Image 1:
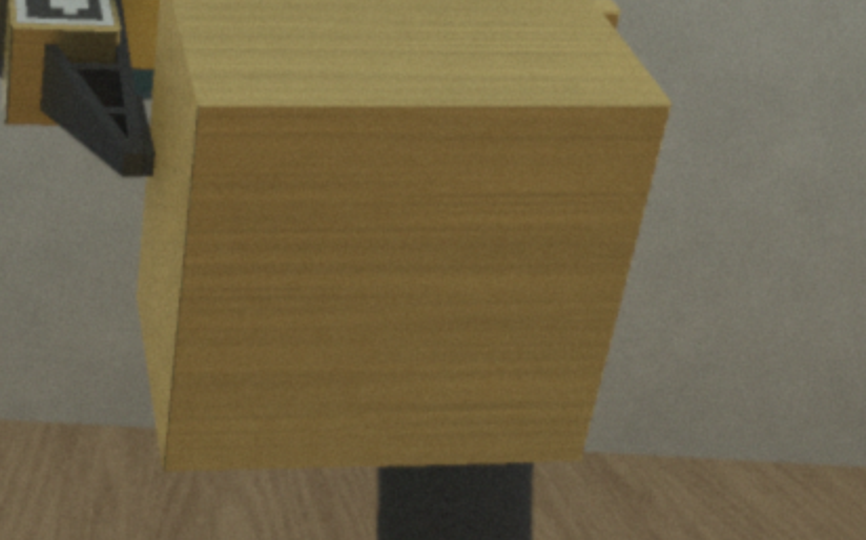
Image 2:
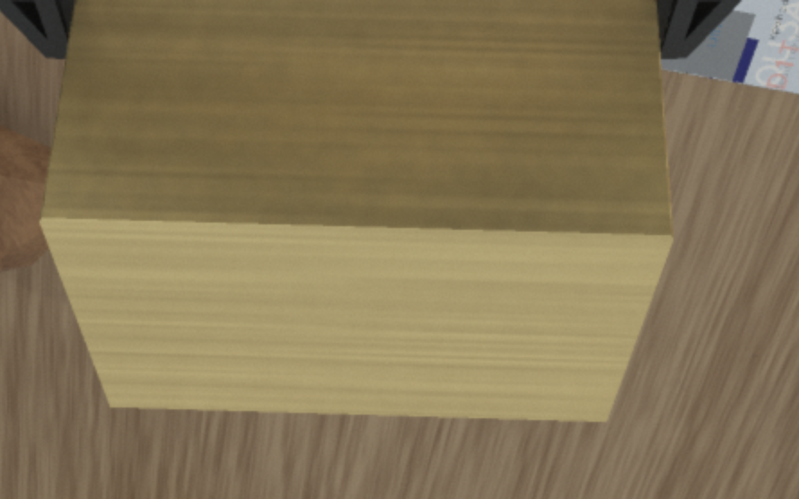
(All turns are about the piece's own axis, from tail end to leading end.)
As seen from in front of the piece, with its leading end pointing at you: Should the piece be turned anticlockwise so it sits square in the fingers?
no
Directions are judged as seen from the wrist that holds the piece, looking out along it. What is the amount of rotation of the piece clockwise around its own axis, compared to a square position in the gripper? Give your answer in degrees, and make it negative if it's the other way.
2
